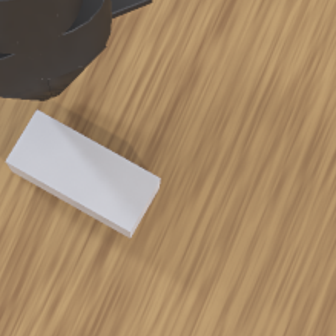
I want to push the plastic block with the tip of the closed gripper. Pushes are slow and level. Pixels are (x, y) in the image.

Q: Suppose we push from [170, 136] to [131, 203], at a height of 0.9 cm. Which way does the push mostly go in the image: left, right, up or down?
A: down

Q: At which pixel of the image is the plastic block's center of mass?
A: [84, 175]

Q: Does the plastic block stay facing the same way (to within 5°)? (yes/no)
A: no
